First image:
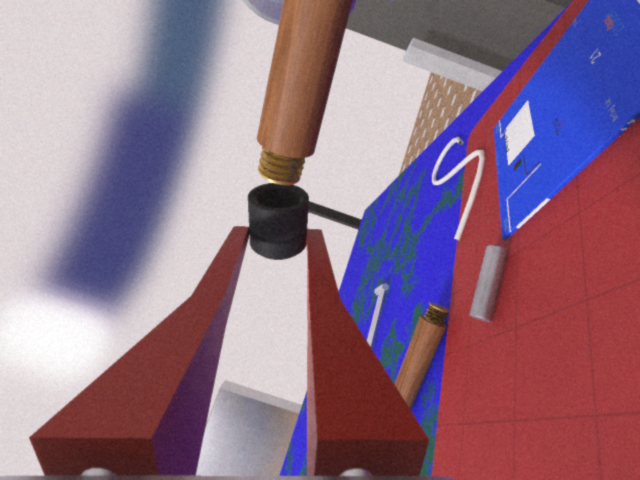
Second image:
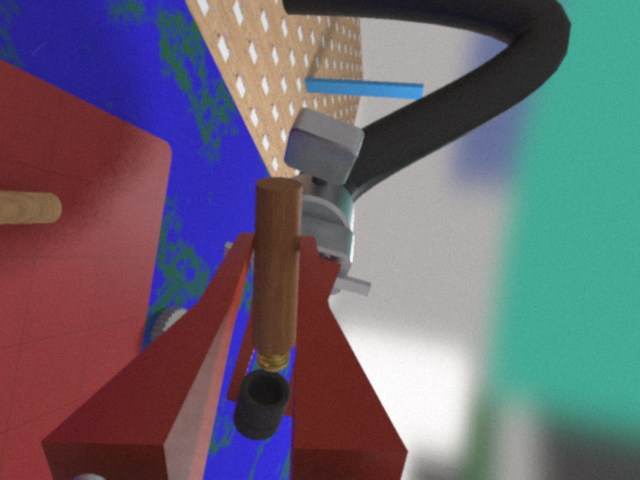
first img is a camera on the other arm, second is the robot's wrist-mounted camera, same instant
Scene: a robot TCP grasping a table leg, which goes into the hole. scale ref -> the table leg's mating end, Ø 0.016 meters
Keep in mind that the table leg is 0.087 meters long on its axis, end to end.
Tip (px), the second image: (273, 360)
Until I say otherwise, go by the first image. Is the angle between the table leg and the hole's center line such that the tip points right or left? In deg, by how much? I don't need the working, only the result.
Left, 11°
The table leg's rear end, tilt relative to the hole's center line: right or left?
Right
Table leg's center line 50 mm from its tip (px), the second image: (276, 268)
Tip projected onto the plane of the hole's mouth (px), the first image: (279, 203)
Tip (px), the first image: (279, 174)
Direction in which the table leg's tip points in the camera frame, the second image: [-0.08, 0.90, 0.43]
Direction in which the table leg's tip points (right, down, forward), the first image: [-0.26, 0.78, 0.56]
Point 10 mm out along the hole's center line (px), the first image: (278, 171)
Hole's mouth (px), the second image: (266, 388)
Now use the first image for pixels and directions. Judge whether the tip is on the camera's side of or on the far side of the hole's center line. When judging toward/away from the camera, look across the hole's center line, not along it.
Camera's side
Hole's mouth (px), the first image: (278, 195)
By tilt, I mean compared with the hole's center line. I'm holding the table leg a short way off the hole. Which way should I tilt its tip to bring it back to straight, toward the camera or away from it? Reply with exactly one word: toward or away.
toward
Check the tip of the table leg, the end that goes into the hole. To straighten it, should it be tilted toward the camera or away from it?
Toward the camera
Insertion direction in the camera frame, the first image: [-0.06, 0.83, 0.56]
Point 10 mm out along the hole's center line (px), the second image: (270, 373)
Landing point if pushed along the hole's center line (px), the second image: (267, 377)
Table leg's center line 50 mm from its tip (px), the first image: (313, 21)
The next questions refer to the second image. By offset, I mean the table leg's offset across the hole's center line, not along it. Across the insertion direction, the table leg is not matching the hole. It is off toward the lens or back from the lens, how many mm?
Back from the lens, 6.4 mm.
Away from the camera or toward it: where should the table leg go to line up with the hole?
Toward it
